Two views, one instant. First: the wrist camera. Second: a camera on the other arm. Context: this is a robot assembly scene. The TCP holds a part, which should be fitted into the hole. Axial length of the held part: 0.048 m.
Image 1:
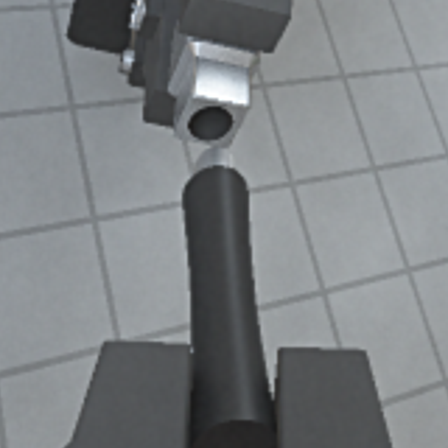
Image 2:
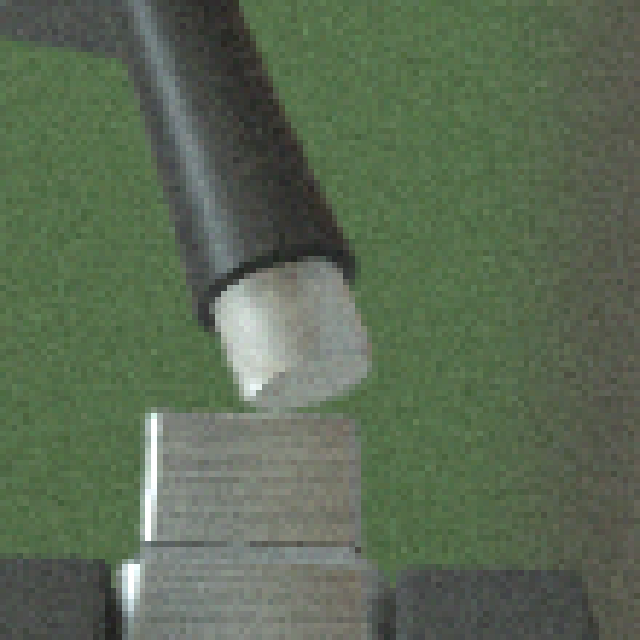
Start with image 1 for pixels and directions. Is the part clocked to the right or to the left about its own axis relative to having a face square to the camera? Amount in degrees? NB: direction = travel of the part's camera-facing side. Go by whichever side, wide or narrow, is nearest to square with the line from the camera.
Right, 19 degrees
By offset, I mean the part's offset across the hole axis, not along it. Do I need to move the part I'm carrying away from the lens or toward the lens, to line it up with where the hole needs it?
I need to move it toward the lens.
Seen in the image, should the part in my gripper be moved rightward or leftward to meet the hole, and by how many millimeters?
Leftward, 0.8 mm
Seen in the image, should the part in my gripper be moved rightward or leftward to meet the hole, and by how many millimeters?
Leftward, 0.8 mm
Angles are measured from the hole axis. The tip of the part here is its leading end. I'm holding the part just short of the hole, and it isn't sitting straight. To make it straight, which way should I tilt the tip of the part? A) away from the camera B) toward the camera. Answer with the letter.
B
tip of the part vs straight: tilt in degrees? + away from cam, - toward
+18°
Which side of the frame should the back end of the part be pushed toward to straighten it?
Left
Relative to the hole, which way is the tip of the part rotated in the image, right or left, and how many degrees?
Left, 5 degrees
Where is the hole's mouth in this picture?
(210, 123)
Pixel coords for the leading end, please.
(212, 166)
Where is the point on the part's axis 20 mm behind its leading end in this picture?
(220, 262)
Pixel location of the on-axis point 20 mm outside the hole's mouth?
(203, 242)
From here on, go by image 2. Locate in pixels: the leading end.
(311, 383)
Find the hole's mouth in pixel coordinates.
(253, 449)
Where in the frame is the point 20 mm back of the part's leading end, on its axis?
(217, 127)
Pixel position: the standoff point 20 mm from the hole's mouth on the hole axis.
(257, 164)
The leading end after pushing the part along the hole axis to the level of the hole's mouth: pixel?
(312, 463)
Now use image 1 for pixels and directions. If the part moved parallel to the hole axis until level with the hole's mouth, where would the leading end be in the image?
(214, 138)
